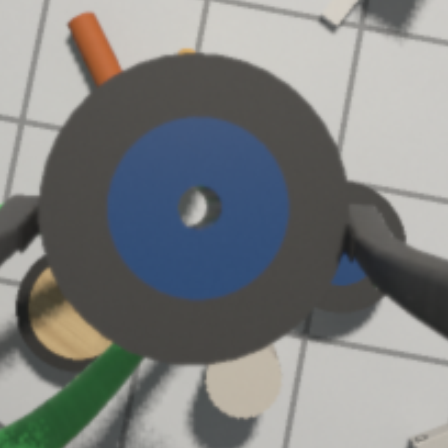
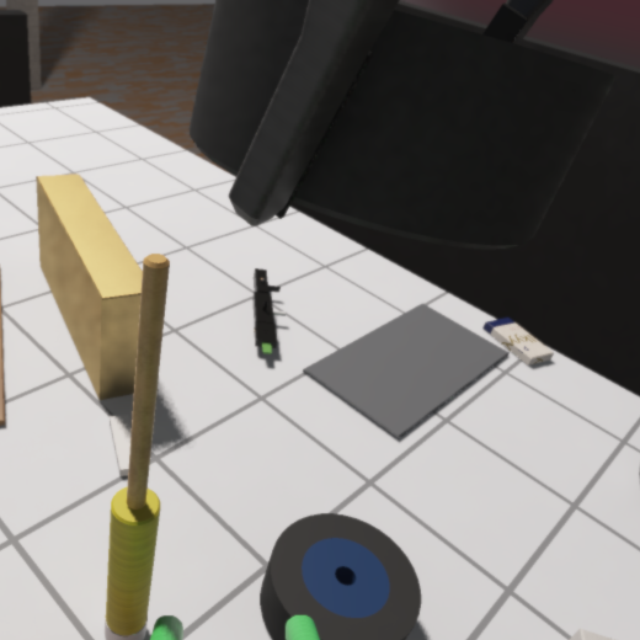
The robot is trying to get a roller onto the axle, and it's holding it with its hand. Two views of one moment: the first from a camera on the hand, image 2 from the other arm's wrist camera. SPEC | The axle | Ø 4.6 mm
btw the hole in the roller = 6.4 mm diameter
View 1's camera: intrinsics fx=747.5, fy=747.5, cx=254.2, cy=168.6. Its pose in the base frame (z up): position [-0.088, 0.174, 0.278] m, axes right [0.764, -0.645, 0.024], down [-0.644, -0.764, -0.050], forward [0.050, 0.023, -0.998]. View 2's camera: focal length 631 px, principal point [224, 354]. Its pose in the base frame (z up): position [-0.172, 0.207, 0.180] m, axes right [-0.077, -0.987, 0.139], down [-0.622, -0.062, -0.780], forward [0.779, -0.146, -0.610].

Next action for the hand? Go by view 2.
Swing the roller's top 5° to the left and 8° nearer to the camera, pivoting on its leading end. Shift the roller 27 mm to the left and 14 mm further from the camera. Then push it straight on.
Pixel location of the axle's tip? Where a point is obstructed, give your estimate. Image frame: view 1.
[186, 58]
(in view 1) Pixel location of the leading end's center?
[187, 206]
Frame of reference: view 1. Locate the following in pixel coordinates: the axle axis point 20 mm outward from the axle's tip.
[179, 36]
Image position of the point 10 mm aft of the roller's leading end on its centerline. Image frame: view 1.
[193, 207]
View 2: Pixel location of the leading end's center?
[357, 178]
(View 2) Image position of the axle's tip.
[156, 258]
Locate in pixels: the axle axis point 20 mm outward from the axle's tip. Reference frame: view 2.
[166, 143]
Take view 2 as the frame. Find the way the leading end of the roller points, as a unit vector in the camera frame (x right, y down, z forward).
[-0.24, 0.84, 0.49]
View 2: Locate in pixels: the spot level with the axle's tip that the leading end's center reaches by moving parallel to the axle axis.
[314, 330]
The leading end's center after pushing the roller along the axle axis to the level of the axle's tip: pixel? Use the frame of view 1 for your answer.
[195, 206]
